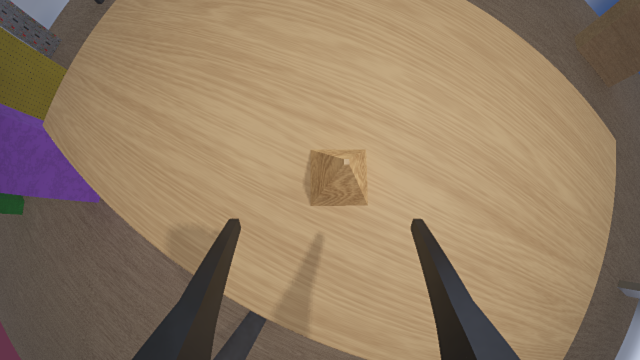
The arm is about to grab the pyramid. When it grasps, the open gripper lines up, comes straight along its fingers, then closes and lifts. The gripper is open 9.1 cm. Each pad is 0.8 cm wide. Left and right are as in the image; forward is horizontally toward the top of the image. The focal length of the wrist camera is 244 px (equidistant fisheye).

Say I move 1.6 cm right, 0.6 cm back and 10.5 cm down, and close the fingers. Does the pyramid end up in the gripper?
No

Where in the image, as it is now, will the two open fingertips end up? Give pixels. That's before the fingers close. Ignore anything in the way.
[293, 224] and [388, 223]

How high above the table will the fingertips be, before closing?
2.3 cm

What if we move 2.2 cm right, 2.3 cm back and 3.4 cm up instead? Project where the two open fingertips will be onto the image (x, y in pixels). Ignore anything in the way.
[265, 286] and [480, 274]

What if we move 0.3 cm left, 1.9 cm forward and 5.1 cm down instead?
[258, 193] and [382, 193]

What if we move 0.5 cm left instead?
[230, 222] and [402, 223]

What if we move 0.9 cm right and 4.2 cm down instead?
[271, 220] and [401, 219]
